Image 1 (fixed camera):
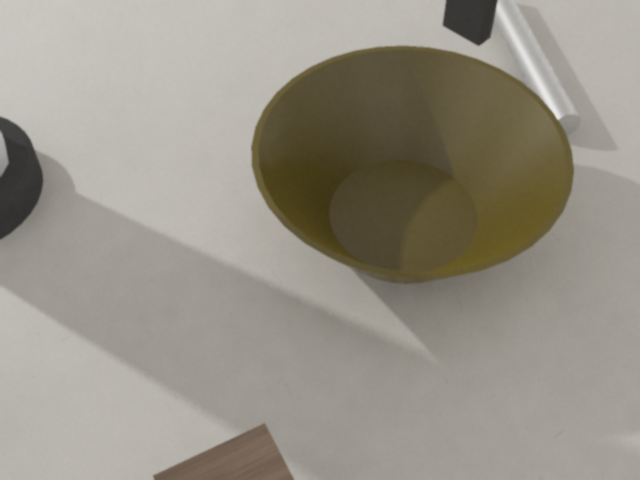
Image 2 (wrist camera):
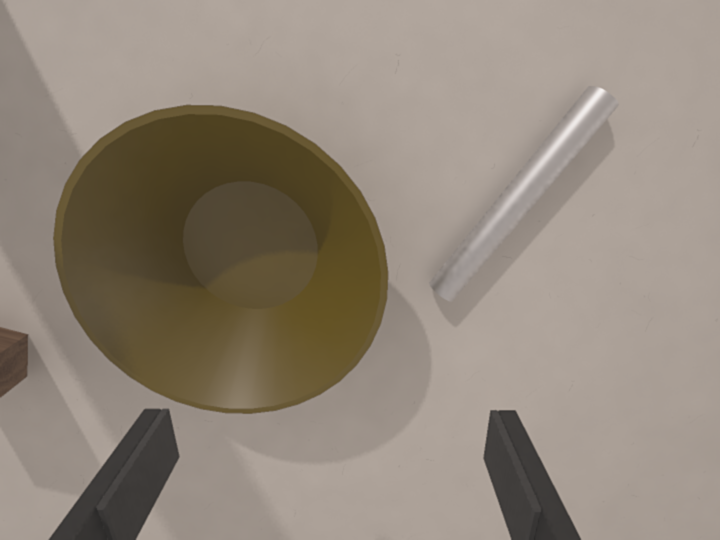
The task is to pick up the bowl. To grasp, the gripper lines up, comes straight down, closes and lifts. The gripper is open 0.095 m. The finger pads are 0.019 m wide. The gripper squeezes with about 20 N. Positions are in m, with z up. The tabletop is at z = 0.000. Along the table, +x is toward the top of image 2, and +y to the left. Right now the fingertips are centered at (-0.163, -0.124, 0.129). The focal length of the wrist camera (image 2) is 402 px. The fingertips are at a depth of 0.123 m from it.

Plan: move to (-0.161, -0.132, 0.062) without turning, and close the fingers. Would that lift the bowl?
No.

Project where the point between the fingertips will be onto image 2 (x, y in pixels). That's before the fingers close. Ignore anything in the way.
(358, 321)

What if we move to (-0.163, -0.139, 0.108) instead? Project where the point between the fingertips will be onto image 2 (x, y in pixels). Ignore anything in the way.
(377, 389)

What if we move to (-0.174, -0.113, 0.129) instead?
(296, 459)

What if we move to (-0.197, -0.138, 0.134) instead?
(376, 528)

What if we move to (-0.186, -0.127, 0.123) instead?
(343, 473)
